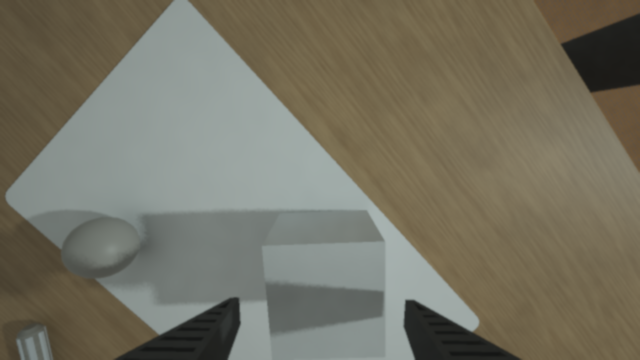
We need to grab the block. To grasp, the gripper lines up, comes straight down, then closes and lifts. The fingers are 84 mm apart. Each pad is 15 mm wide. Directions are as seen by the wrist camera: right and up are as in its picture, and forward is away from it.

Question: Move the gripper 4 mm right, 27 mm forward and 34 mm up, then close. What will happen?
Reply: It's held firmly, and lifts cleanly.
